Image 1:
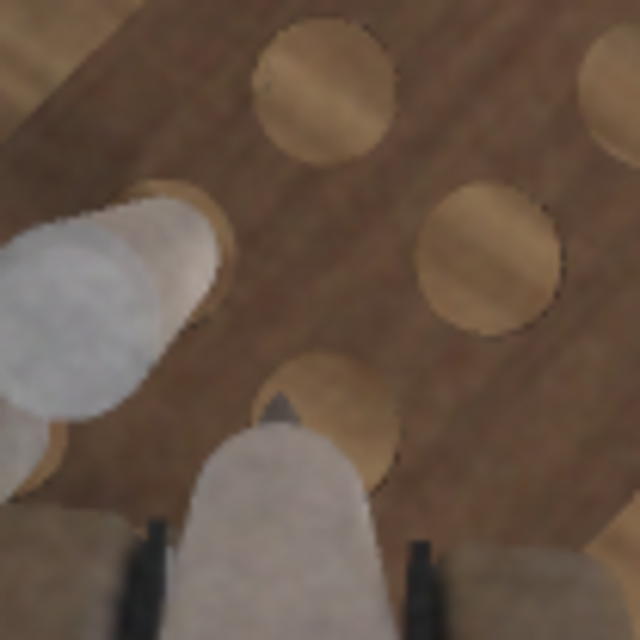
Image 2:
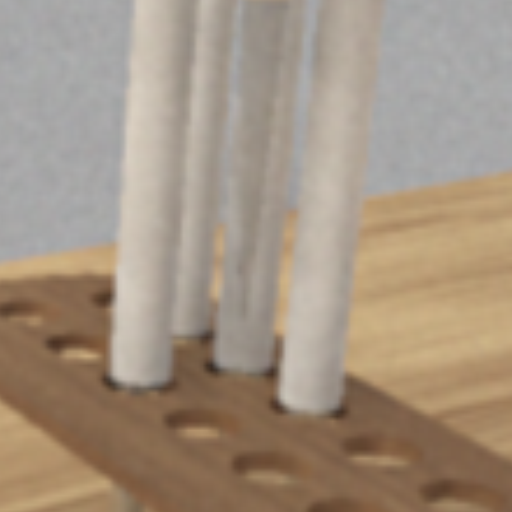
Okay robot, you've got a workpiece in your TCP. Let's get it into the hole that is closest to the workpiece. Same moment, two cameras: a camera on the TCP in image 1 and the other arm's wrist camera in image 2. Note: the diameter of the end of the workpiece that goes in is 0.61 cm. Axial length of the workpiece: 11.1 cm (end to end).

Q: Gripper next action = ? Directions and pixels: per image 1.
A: Shift the workpiece 0.0032 m to the right and 0.0035 m toward the bottom of the picture. Then guide it straight in.
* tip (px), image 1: (280, 402)
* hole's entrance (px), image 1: (325, 431)
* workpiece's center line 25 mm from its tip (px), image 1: (279, 458)
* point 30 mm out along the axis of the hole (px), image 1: (330, 491)
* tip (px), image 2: (242, 318)
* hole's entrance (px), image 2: (203, 422)
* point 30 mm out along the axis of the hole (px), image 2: (221, 206)
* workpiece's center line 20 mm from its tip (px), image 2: (252, 171)
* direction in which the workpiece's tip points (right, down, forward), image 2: [-0.03, 0.91, 0.40]
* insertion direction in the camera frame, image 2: [-0.05, 0.91, 0.40]
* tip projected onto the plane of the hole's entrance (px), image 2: (233, 418)
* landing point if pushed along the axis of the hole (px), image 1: (282, 381)
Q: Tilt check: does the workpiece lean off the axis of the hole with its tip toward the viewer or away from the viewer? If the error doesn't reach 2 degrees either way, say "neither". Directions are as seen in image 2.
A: neither
